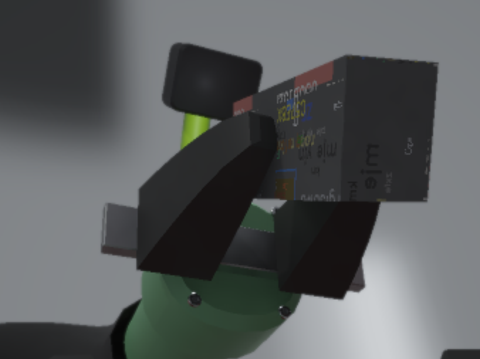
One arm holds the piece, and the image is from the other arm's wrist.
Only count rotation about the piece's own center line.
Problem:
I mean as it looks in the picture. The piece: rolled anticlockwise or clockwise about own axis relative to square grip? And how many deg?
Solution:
10° anticlockwise

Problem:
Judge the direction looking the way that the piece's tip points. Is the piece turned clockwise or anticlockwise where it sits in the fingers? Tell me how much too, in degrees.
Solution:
10° clockwise

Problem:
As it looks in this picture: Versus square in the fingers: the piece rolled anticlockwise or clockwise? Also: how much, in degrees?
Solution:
10° anticlockwise
